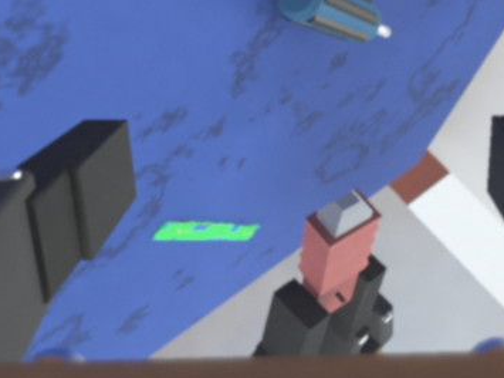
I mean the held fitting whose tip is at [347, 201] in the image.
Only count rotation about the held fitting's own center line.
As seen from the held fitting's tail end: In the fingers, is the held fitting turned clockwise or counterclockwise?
Counterclockwise
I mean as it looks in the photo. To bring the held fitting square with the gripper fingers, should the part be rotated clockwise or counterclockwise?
Counterclockwise
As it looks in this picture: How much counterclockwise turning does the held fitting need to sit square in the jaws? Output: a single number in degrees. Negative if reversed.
6
